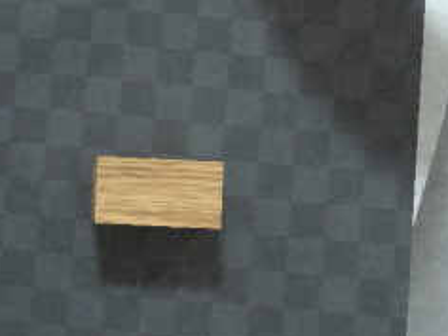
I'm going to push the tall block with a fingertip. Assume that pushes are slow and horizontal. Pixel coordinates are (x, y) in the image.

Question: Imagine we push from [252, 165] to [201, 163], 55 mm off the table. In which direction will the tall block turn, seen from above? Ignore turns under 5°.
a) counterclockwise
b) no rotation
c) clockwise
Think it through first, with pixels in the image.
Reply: In the image, it goes mostly left.
The center of mass is at [154, 191].
The push's line passes above the center of mass.
Pushing left, above the center of mass, turns it counterclockwise.
Answer: a
